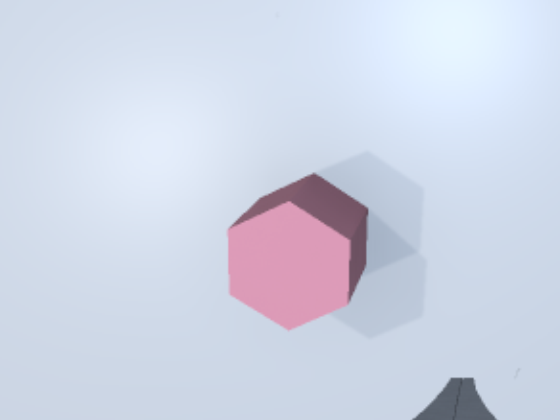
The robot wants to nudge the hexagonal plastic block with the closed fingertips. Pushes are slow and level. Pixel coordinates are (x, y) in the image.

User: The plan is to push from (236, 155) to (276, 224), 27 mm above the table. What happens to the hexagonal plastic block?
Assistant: It slides along with almost no turn.
